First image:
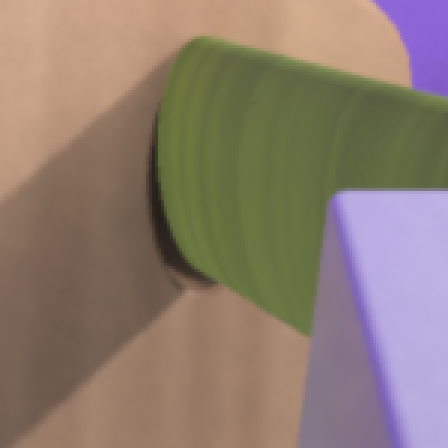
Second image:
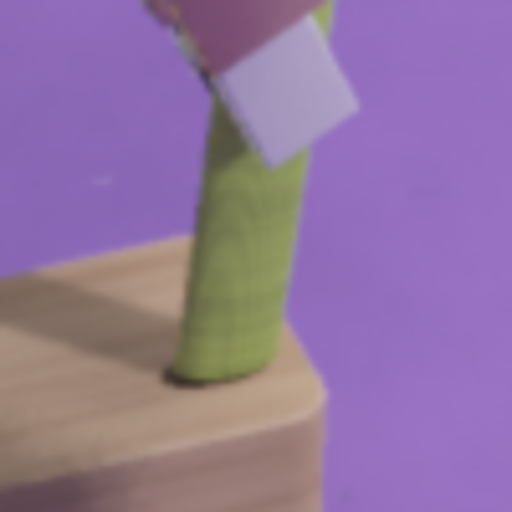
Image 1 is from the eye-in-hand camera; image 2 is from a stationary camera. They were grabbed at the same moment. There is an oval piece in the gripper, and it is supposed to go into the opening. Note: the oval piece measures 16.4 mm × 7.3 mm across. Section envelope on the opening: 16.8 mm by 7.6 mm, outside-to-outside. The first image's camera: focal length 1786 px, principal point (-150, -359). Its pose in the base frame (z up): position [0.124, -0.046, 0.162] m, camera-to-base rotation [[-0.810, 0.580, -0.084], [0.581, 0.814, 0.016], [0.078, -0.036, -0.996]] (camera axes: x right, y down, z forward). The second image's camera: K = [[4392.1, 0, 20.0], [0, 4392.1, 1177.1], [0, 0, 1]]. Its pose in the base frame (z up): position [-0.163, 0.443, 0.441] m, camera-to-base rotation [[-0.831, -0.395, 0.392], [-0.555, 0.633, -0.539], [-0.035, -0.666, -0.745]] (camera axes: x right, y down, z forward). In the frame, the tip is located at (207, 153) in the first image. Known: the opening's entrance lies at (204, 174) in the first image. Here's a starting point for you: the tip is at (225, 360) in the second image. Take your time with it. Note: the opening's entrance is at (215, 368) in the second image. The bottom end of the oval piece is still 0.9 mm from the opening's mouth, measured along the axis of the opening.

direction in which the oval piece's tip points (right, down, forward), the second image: [-0.08, 0.63, 0.78]
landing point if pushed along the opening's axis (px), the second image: (225, 365)
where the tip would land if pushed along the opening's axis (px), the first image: (203, 150)
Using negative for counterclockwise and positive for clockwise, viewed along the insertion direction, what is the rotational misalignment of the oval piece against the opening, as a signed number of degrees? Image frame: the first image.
-3°
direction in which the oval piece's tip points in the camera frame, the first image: [-0.16, 0.12, 0.98]
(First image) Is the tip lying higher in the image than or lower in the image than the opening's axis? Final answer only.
higher
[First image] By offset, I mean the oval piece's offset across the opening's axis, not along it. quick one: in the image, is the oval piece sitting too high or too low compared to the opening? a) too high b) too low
a
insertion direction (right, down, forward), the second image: [0.03, 0.67, 0.75]
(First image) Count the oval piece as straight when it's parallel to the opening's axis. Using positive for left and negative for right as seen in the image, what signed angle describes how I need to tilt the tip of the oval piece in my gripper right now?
-5°
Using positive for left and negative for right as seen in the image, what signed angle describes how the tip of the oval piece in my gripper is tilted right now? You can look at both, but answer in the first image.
5°
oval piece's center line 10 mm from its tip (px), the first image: (262, 177)
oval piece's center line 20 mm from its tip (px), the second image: (241, 253)
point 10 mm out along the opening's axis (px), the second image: (215, 313)
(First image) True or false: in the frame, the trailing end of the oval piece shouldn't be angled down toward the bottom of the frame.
False
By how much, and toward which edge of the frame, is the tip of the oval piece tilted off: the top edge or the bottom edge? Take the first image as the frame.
5° toward the bottom edge
